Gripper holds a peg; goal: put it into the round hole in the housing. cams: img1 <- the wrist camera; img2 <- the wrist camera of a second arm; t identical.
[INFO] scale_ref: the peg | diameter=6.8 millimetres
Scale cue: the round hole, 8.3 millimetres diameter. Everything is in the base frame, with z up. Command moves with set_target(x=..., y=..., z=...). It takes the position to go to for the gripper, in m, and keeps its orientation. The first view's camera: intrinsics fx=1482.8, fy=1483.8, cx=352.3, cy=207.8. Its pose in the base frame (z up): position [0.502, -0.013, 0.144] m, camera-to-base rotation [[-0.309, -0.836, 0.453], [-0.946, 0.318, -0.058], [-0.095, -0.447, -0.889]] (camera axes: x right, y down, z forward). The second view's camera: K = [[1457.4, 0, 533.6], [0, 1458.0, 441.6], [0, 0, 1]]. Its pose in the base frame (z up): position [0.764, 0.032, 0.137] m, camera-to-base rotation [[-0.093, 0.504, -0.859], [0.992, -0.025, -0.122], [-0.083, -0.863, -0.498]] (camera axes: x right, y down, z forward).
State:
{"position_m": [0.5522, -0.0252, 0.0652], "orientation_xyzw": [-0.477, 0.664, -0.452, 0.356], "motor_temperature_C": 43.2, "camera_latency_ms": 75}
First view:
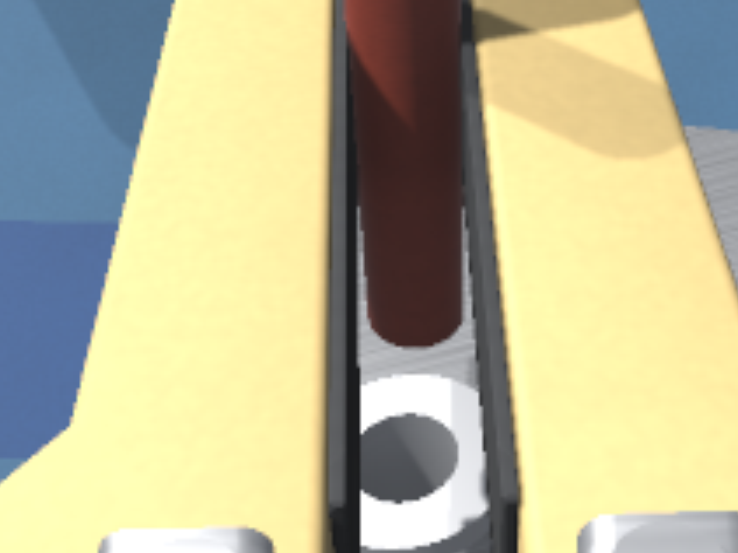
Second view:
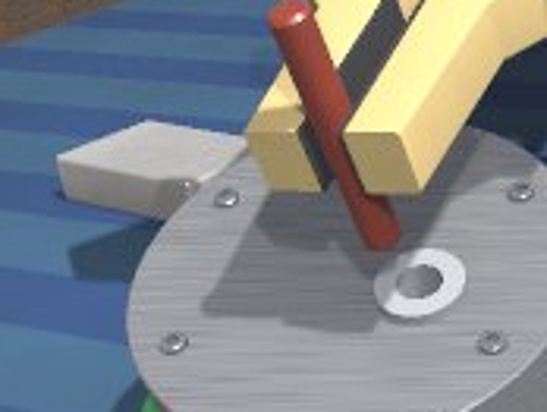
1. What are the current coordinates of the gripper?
[0.5522, -0.0252, 0.0652]
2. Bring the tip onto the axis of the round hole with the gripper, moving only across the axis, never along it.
set_target(x=0.5505, y=-0.0218, z=0.0660)
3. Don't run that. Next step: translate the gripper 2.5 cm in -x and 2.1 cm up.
set_target(x=0.5272, y=-0.0252, z=0.0862)
